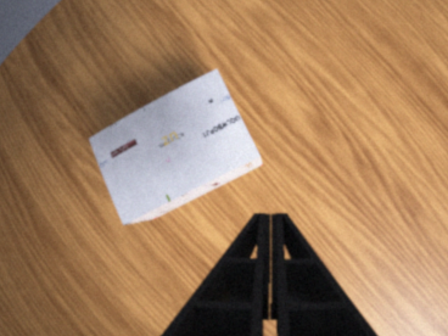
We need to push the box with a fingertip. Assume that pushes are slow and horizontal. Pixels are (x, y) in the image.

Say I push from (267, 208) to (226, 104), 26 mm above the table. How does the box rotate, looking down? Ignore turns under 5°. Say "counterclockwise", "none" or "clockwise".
counterclockwise
